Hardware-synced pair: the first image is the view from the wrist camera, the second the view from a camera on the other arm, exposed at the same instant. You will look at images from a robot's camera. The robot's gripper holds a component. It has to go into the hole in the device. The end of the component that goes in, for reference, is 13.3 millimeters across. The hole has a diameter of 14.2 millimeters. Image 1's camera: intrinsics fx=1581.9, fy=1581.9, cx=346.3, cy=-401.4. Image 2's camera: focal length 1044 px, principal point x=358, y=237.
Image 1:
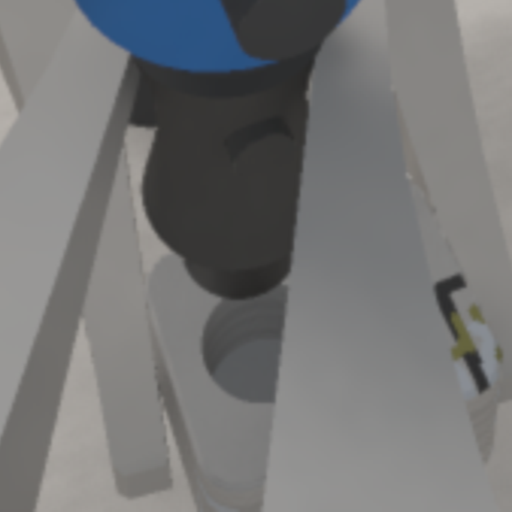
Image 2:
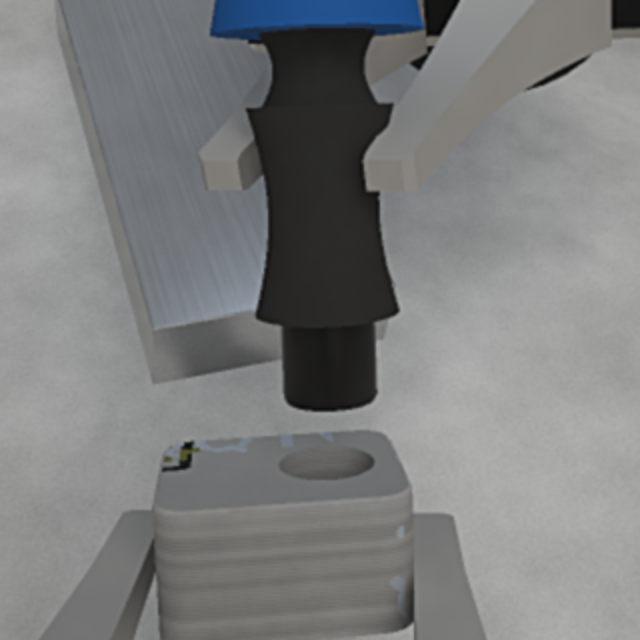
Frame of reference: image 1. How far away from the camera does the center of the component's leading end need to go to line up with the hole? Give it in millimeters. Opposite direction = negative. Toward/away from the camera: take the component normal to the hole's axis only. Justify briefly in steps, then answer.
Image 1: tip at x=240, y=245, hole at x=264, y=340
Image 2: tip at x=330, y=398, hole at x=326, y=462
Let g be the gap along the axis, d the offset away from image 1's camera, and s the offset to the right in image 1
s ≈ -1.9 mm
In image 1 it looks 9.8 mm out along the axis: 0.48 g + 0.88 d + 0.01 s = 9.8
In image 2 it looks 8.8 mm out along the axis: 0.94 g - 0.34 d + 0.07 s = 8.8
Solving: g = 11.3 mm, d = 5.0 mm
Final answer: -5.0

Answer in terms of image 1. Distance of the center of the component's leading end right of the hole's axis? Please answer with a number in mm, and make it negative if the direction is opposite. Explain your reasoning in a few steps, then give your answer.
Tip at x=240, y=245, hole at x=264, y=340
Gap along the axis ≈ 11.3 mm
Pushed straight in, it lands at x=244, y=300
Its miss has a component of 16.8 px left
Scale that way ≈ 8.76 px/mm
Offset = 16.8 / 8.76 = 1.9 mm
Final answer: -1.9

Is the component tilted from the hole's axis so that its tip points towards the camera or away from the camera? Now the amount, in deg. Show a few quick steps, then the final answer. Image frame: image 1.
Tip at x=240, y=245
30 mm back along its center line: x=230, y=80
If it were straight, that would be at x=228, y=77
The difference has a component of 3.3 px towards the camera
At about 8.29 px/mm, that's 3.3 / 8.29 = 0.4 mm
Its tail end leans asin(0.4 / 30) = 1° that way, so its tip points away from the camera
Final answer: 1 degree away
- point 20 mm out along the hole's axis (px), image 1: x=258, y=241
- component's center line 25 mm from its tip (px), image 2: x=324, y=223
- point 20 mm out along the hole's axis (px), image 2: x=322, y=330
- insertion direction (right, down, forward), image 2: [0.03, 0.99, 0.14]
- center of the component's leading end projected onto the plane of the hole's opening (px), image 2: x=333, y=475
